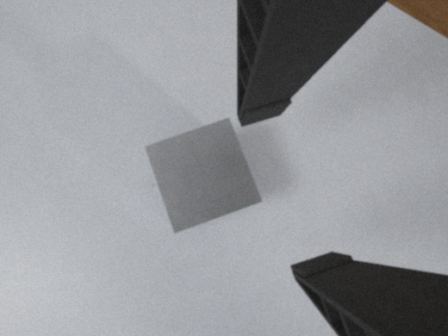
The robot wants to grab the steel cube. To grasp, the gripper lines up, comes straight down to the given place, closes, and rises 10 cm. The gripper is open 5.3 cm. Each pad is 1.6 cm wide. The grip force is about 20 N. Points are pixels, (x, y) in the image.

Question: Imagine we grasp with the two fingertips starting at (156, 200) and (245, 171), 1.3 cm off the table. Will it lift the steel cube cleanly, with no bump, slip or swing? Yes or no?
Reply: Yes
